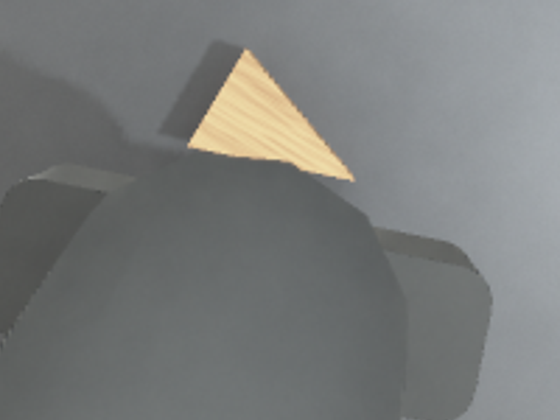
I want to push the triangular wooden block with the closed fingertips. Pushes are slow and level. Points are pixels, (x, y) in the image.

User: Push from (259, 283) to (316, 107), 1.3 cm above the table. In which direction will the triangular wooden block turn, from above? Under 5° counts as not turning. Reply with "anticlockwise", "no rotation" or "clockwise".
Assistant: anticlockwise
